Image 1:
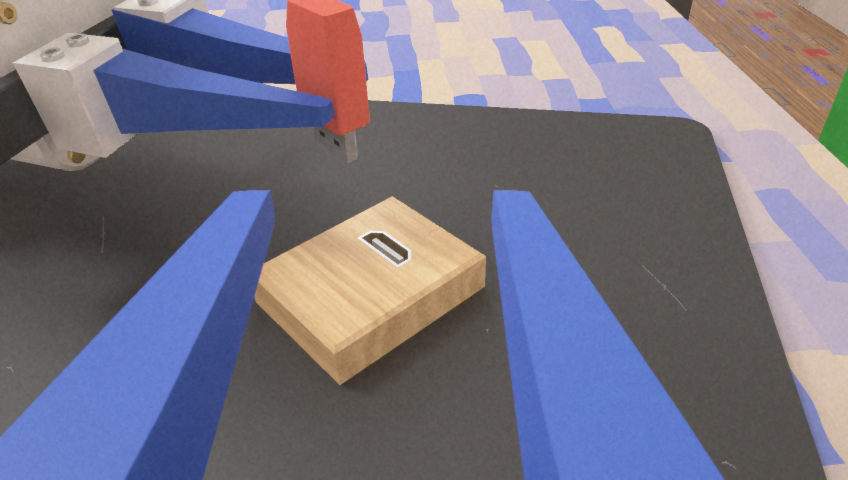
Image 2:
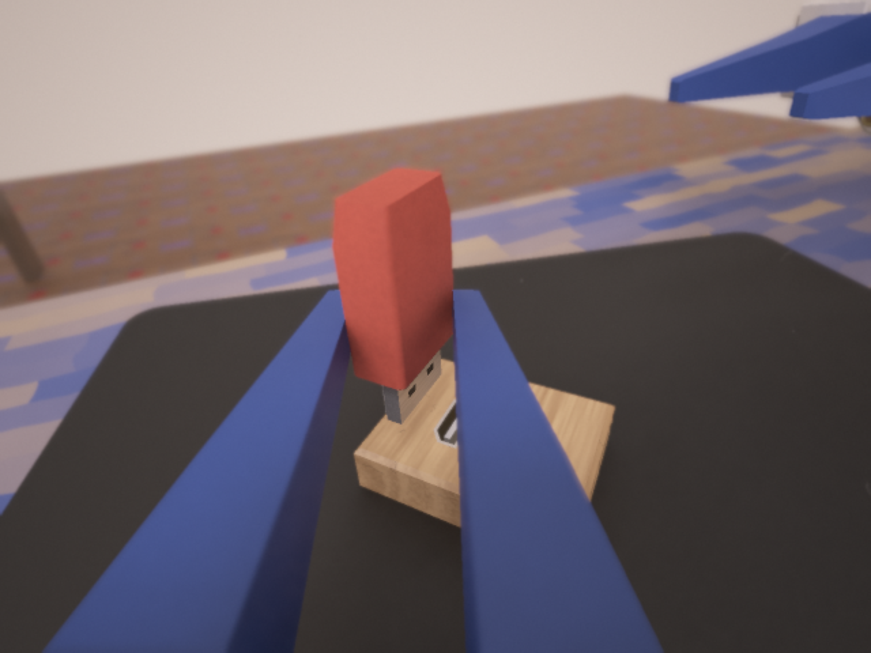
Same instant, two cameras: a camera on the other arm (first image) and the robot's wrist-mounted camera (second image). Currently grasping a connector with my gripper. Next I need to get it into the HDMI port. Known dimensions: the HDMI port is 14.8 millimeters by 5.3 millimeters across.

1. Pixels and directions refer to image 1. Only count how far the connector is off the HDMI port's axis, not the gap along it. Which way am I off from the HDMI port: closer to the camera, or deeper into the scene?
Deeper into the scene.
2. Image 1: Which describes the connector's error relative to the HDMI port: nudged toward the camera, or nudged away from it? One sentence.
It's nudged away from the camera.
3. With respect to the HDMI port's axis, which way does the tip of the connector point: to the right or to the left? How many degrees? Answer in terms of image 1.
0 degrees
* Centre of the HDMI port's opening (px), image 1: [387, 246]
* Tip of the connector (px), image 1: [338, 150]
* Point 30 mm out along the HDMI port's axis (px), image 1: [378, 143]
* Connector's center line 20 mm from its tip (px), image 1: [329, 75]
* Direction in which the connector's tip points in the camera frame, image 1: [0.03, 0.78, 0.63]
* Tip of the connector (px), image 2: [411, 395]
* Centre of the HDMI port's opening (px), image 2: [457, 418]
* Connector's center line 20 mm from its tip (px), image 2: [401, 294]
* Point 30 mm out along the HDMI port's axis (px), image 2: [454, 302]
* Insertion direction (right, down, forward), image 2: [0.05, 0.83, 0.55]
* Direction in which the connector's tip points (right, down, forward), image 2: [0.05, 0.83, 0.55]
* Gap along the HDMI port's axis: 20.8 mm
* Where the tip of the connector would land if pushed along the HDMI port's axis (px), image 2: [419, 475]
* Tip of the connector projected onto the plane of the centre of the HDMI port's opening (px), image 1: [347, 216]
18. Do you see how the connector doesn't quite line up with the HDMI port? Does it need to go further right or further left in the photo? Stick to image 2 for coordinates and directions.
It needs to go further right.
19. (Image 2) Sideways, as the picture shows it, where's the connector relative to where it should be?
Too far left
